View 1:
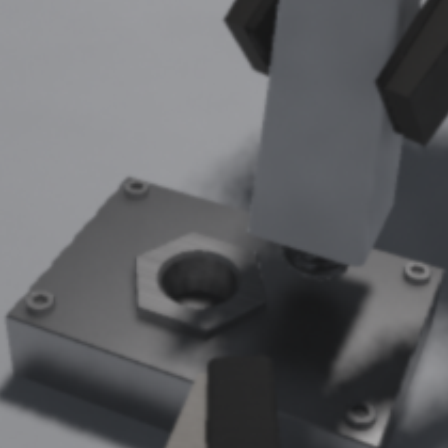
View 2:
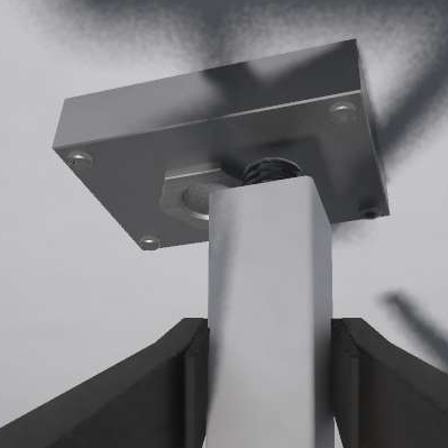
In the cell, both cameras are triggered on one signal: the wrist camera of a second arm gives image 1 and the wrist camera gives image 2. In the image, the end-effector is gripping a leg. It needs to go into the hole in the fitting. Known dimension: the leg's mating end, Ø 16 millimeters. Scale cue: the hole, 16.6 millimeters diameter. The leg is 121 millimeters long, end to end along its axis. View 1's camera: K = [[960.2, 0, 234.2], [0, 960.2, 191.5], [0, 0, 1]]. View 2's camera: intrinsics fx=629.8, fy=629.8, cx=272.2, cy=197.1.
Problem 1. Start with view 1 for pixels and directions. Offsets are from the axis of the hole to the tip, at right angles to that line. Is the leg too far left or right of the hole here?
right
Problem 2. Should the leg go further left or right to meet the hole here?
left
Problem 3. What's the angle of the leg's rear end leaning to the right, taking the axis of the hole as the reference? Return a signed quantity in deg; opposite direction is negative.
1
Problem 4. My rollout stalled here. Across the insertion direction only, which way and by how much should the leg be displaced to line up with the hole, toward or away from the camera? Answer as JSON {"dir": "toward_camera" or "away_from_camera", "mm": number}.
{"dir": "toward_camera", "mm": 5.2}
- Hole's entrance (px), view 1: (199, 277)
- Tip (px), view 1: (316, 257)
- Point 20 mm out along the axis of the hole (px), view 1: (201, 206)
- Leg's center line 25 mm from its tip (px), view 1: (329, 165)
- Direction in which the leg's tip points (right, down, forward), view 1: [-0.05, 0.79, 0.61]
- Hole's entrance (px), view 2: (210, 202)
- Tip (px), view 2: (272, 174)
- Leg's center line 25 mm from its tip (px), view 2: (272, 259)
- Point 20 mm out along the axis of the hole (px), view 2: (205, 263)
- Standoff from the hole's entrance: 4.1 mm
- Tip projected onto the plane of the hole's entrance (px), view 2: (272, 162)
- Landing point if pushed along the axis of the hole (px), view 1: (314, 271)
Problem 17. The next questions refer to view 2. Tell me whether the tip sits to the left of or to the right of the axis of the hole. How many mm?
Right, 16.6 mm
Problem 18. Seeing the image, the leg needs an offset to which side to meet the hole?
The left
